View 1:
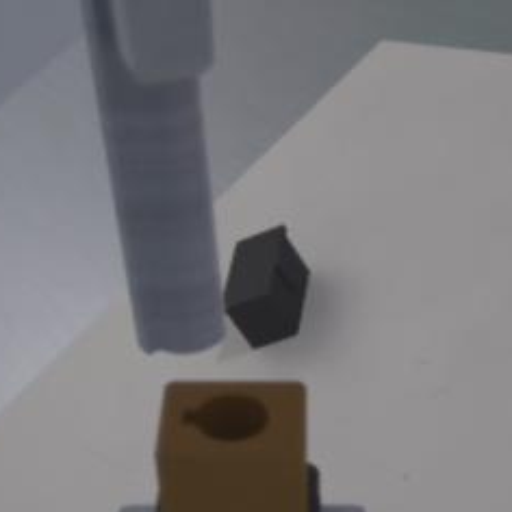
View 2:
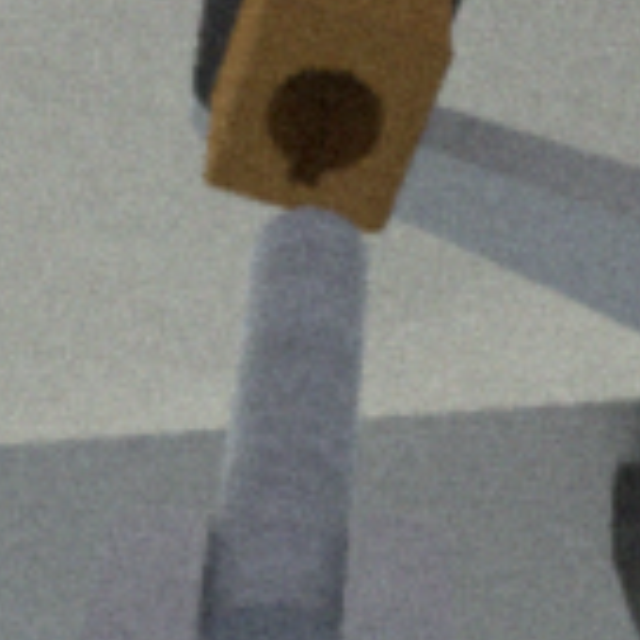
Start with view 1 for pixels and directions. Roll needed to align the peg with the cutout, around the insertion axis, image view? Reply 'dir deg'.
cw 37

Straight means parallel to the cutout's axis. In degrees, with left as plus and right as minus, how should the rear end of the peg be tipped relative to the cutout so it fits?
-2°

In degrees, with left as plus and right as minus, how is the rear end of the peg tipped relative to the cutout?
+2°

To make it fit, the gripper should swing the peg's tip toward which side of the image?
Left

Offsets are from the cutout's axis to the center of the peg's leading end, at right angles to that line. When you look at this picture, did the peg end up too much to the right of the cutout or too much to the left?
left
